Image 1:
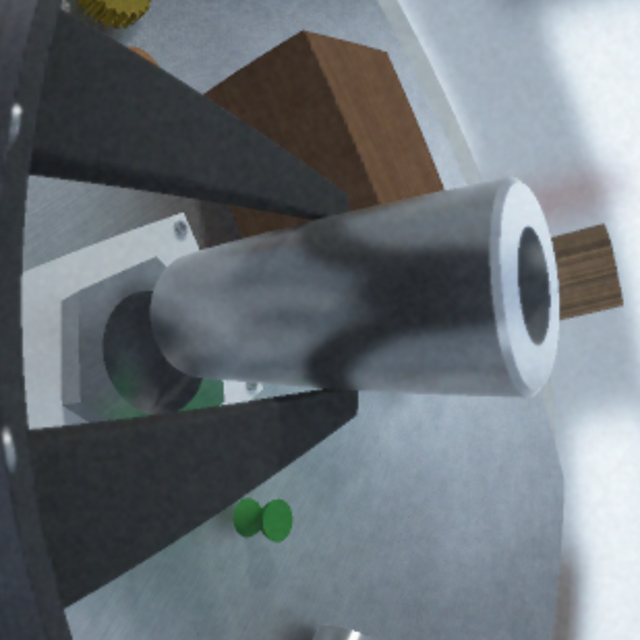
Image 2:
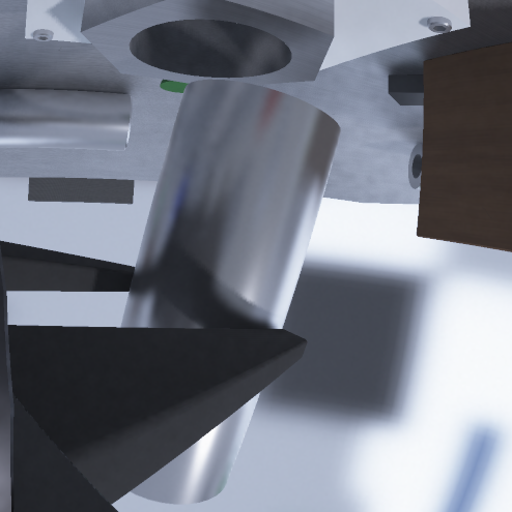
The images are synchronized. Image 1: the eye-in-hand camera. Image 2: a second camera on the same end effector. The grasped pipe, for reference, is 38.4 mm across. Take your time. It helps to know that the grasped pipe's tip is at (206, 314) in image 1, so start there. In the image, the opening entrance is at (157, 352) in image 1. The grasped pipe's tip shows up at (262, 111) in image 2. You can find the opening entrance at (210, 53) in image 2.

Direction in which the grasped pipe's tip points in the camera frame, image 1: [-0.76, 0.06, 0.65]
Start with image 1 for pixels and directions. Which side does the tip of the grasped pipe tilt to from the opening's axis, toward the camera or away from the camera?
Away
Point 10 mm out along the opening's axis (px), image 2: (207, 90)
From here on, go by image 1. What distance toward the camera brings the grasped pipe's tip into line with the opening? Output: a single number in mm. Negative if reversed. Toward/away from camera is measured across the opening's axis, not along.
+11.6
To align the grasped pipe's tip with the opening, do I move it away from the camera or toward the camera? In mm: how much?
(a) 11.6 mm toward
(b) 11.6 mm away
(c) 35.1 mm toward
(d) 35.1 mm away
a
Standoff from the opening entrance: 13.6 mm
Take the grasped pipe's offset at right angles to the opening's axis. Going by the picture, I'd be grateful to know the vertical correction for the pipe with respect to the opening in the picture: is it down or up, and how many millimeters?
Down, 6.8 mm
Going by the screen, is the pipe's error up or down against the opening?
The error is up on the screen.
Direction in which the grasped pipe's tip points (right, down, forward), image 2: [0.27, -0.94, -0.22]
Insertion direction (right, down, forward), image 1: [-0.82, 0.22, 0.53]
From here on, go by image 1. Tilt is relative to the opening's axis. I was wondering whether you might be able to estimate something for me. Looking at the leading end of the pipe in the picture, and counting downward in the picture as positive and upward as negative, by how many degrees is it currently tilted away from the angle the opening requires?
-7°
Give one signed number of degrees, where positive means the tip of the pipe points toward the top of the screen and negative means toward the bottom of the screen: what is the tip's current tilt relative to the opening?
7
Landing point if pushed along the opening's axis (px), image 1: (178, 323)
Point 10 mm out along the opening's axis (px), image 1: (176, 347)
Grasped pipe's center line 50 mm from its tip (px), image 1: (331, 303)
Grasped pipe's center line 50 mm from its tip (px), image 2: (206, 307)
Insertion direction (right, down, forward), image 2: [0.07, -0.97, -0.22]
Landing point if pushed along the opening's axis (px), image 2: (265, 59)
